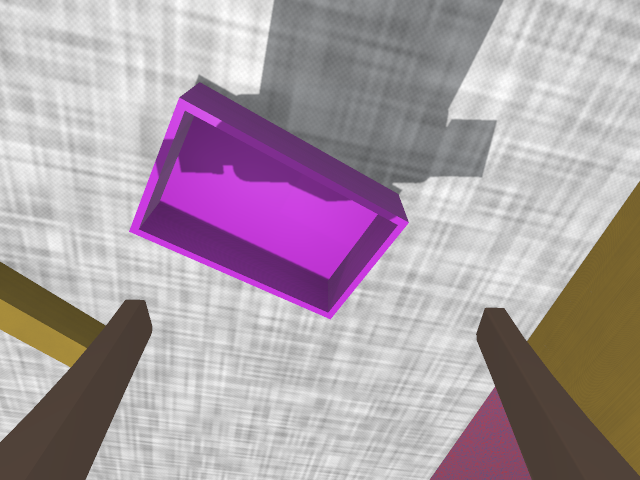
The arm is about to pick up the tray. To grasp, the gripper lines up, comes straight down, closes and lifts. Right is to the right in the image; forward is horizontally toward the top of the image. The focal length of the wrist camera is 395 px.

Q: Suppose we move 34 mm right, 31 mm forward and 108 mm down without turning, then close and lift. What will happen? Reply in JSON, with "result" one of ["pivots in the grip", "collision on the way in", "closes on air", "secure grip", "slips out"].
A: {"result": "collision on the way in"}

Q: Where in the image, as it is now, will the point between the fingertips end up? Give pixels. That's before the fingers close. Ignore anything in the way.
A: (384, 126)

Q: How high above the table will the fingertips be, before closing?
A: 5 mm

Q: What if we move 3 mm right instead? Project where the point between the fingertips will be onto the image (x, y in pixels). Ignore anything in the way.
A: (324, 317)

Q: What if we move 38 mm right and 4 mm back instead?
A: (430, 327)
